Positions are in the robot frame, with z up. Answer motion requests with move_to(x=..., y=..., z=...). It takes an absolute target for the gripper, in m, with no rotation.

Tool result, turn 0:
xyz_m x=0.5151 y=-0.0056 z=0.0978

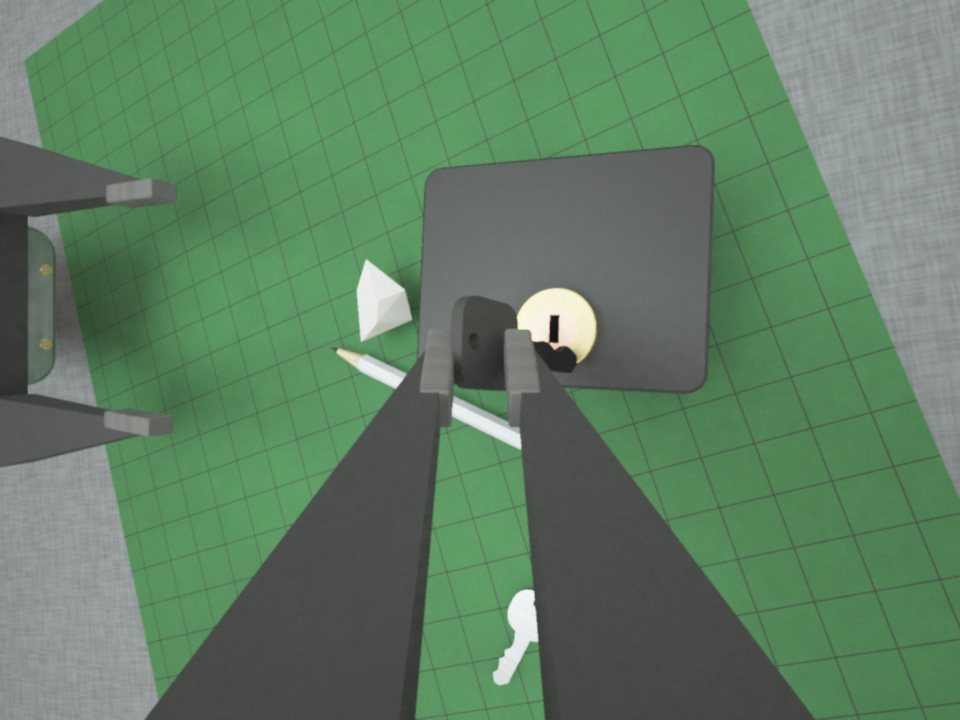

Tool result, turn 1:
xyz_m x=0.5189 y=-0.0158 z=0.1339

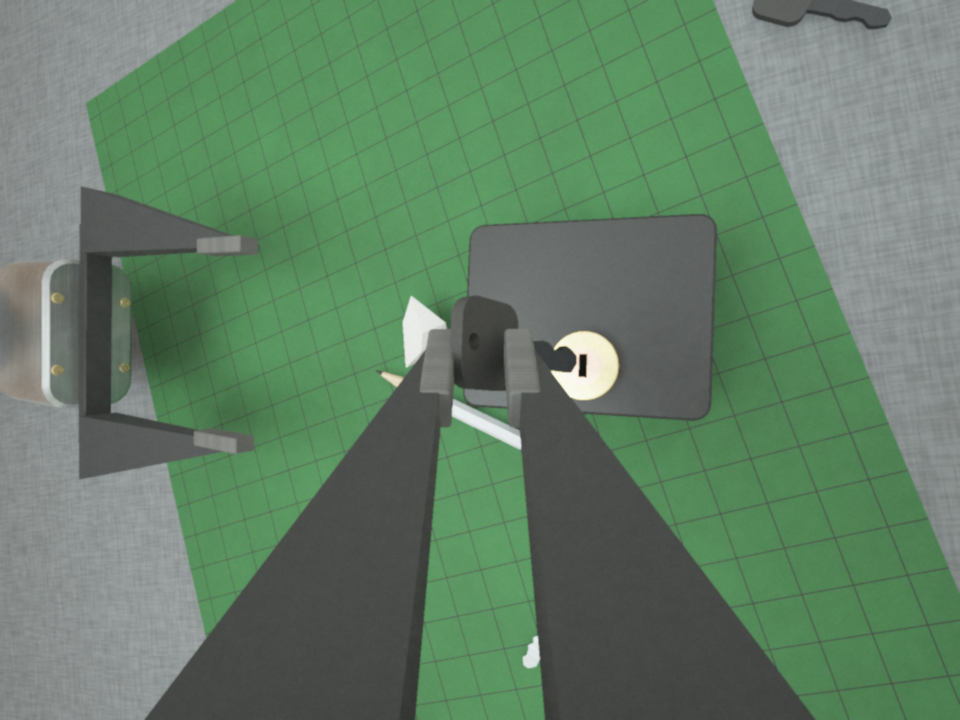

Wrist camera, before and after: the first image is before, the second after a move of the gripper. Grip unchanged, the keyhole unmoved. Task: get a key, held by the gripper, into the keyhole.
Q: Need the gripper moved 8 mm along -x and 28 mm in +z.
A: move_to(x=0.5109, y=-0.0158, z=0.1619)
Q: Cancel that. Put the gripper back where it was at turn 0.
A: move_to(x=0.5151, y=-0.0056, z=0.0978)
